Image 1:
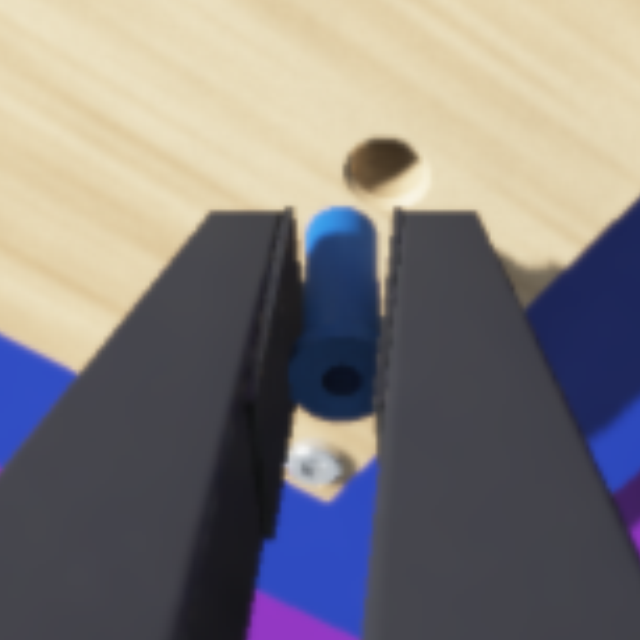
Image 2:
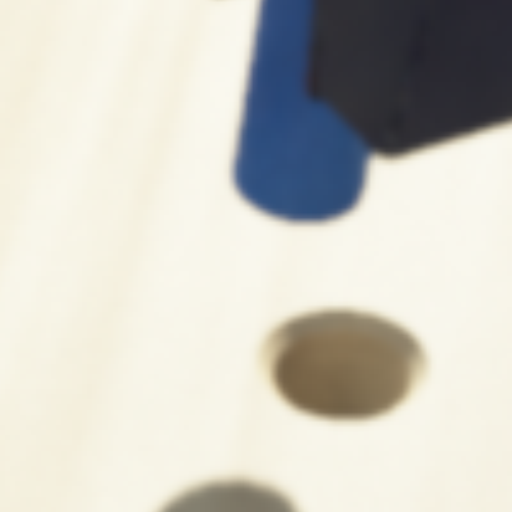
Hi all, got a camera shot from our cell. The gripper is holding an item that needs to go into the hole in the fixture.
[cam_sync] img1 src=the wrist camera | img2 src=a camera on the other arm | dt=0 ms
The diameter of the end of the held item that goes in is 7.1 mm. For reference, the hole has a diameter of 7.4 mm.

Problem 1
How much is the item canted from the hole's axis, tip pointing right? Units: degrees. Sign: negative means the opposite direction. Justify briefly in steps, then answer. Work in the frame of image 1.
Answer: Tip at [341, 236]
20 mm back along its center line: [341, 364]
If it were straight, that would be at [322, 371]
The difference has a component of 18.3 px right
At about 11.42 px/mm, that's 18.3 / 11.42 = 1.6 mm
Its tail end leans asin(1.6 / 20) = 5° that way, so its tip points left
=> -5

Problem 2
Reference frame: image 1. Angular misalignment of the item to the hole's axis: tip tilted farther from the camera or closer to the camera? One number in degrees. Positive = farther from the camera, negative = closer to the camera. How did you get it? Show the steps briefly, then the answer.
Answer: Tip at [341, 236]
20 mm back along its center line: [341, 364]
If it were straight, that would be at [322, 371]
The difference has a component of 8.8 px closer to the camera
At about 8.54 px/mm, that's 8.8 / 8.54 = 1.0 mm
Its tail end leans asin(1.0 / 20) = 3° that way, so its tip points farther from the camera
=> 3

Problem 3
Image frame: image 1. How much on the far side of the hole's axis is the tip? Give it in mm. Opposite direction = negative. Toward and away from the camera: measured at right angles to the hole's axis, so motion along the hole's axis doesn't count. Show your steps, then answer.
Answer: Image 1: tip at [341, 236], hole at [387, 173]
Image 2: tip at [298, 179], hole at [343, 363]
Let g be the gap along the axis, d the offset away from image 1's camera, and s the offset to the right in image 1
s ≈ -3.7 mm
In image 1 it looks 6.6 mm out along the axis: 0.56 g + 0.83 d + 0.02 s = 6.6
In image 2 it looks 9.1 mm out along the axis: 0.76 g - 0.27 d - 0.59 s = 9.1
Solving: g = 9.6 mm, d = 1.5 mm
=> 1.5
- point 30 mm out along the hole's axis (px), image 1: [366, 366]
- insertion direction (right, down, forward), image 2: [-0.09, 0.87, 0.48]
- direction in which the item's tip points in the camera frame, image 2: [-0.17, 0.84, 0.52]
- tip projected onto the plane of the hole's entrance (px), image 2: [288, 325]
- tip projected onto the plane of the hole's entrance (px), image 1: [349, 181]
